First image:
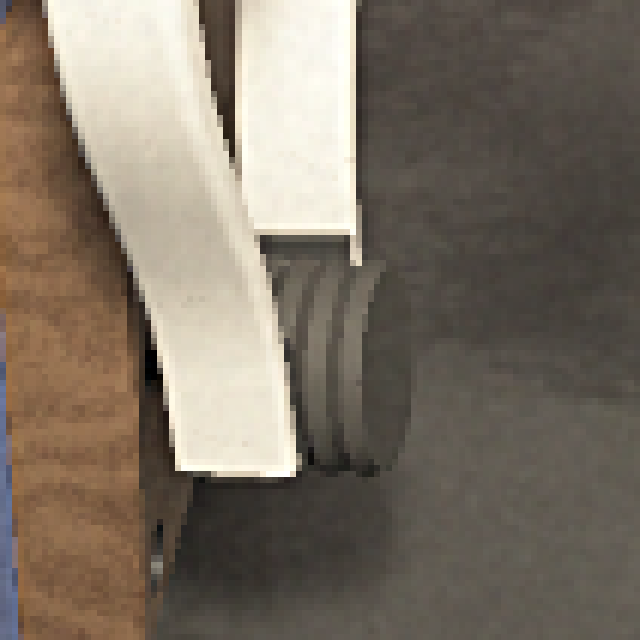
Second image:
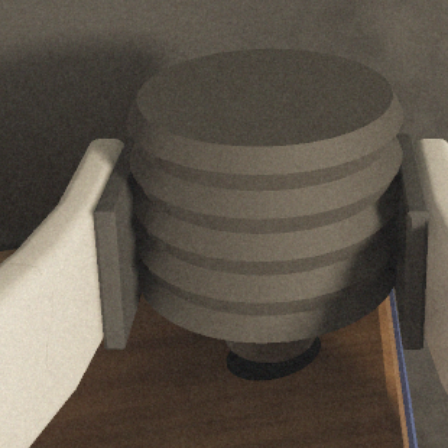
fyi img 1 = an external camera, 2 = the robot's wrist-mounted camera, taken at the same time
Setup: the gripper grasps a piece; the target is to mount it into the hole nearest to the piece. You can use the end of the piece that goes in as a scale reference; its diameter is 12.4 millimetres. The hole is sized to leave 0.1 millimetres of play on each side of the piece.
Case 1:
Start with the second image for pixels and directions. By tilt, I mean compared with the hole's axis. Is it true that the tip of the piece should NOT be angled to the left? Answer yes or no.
yes

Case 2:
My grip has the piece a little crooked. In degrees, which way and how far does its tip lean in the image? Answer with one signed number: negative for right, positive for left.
8.5°

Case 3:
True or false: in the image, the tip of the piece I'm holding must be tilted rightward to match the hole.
True

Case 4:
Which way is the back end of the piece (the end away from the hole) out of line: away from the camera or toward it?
Toward it
